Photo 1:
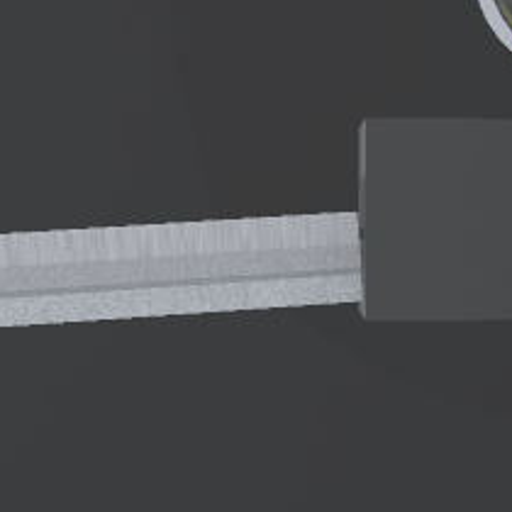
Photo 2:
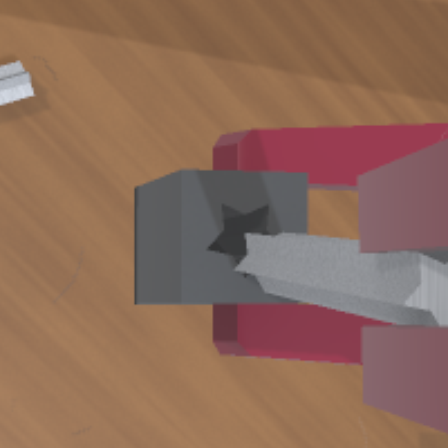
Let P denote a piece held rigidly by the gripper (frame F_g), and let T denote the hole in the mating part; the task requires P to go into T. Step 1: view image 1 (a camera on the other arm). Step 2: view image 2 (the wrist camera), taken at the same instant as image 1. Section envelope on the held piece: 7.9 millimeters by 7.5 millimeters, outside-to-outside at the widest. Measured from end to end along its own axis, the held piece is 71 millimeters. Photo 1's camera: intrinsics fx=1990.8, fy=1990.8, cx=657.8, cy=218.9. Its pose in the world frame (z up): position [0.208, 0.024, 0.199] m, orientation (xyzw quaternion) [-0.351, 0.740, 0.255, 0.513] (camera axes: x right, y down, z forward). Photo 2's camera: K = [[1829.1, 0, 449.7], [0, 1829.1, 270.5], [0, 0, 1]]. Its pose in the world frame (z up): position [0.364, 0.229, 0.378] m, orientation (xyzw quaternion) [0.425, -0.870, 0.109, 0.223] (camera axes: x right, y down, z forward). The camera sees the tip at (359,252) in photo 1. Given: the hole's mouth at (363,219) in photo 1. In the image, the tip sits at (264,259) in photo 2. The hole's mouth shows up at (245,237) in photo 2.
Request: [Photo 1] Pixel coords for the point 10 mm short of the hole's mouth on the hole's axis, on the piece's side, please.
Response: (244,219)
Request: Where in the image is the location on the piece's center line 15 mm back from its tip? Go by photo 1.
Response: (177,264)
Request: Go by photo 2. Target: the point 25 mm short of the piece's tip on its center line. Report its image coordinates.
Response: (315,267)
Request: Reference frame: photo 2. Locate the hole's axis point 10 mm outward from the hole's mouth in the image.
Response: (263,234)
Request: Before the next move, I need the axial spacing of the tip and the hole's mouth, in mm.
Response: 0 mm
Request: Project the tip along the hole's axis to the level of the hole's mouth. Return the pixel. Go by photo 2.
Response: (263,259)
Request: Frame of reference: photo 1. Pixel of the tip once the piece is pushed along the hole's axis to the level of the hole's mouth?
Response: (363,252)
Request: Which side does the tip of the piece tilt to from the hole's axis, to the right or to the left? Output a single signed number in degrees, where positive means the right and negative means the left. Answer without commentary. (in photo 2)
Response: 0
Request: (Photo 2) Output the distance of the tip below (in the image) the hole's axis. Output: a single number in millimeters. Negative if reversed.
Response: 3
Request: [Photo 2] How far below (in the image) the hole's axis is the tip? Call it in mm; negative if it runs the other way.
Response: 3
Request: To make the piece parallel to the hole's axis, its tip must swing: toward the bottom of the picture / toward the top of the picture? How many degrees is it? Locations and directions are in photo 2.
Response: Down, 4 degrees
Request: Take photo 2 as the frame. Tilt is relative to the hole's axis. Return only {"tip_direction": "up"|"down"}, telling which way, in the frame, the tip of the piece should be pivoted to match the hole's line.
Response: {"tip_direction": "down"}
